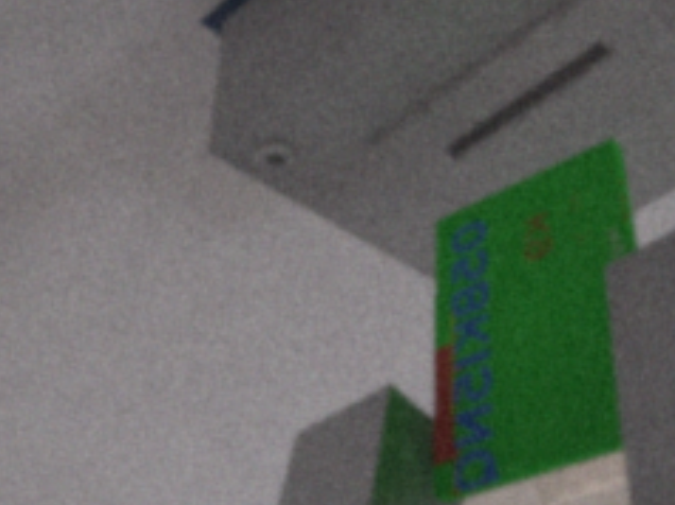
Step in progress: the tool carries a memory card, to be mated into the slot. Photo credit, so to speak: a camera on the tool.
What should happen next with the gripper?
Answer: Swing the memory card's rear end 6° right and 4° closer to the camera, pivoting on its leading end. Roll it 2° counterclockwise, as seen from its rear end. Move the memory card 2 mm right and 1 mm closer to the camera. Then guide it straight in.
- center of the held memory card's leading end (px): (524, 184)
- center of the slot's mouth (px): (524, 106)
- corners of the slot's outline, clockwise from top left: (441, 153), (601, 43), (613, 55), (454, 162)
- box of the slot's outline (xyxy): [441, 43, 613, 162]
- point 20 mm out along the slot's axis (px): (554, 237)
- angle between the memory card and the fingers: 18°
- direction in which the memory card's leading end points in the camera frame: [-0.06, -0.78, 0.62]
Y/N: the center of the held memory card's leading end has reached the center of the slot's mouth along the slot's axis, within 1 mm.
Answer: no
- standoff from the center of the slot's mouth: 11 mm
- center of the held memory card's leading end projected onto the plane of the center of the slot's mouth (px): (509, 115)
